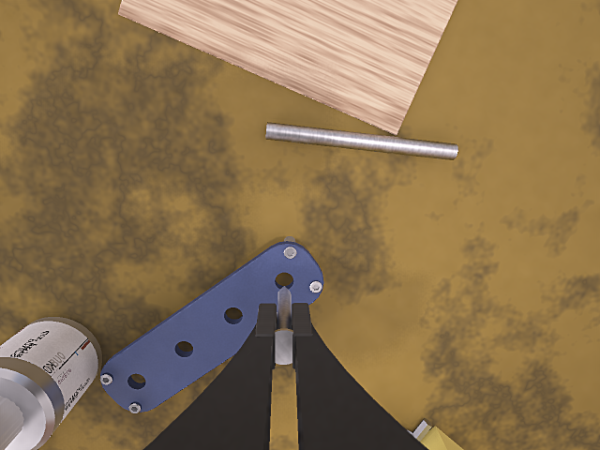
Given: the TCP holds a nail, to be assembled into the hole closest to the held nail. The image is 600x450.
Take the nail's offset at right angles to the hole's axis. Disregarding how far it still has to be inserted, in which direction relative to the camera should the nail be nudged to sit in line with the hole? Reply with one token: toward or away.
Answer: away
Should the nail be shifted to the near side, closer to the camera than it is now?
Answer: No
